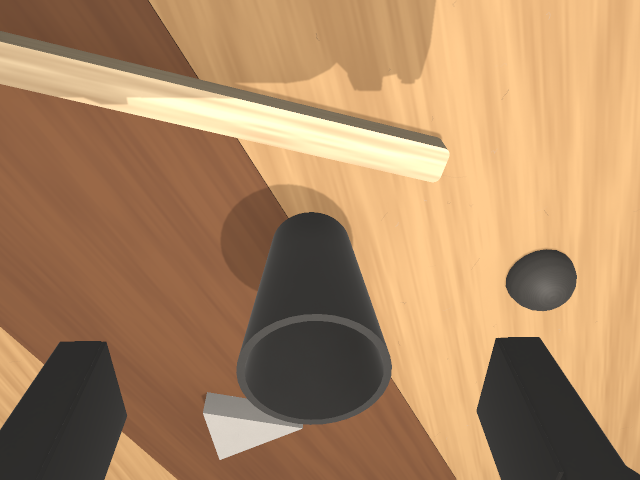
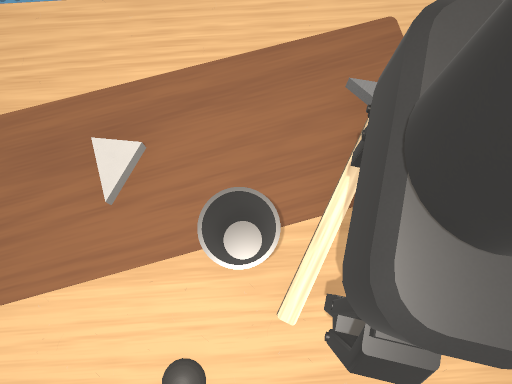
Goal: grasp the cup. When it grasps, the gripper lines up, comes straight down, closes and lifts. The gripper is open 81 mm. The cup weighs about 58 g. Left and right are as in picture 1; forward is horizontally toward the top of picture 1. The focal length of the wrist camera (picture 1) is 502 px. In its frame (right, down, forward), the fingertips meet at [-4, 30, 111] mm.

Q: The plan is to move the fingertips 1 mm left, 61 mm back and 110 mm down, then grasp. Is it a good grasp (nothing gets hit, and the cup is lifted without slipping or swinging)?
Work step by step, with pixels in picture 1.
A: Open fingertips: [216, 291] and [388, 290]
Their height above the table: 65 mm
Way in: clear.
The fingers overlap it by 36 mm from their tips.
Width at the pads: 62 mm
Once gripped, the pads press on it about 10° from head-on.
Weight: about 58 g
Center of mass: [312, 297], 18 mm horizontally from the middle of where it's gripped
The pads can hold that.
Answer: Yes.

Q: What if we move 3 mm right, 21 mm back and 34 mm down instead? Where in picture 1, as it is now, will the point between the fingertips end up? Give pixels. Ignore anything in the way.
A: [315, 342]

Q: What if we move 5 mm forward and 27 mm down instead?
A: [303, 285]
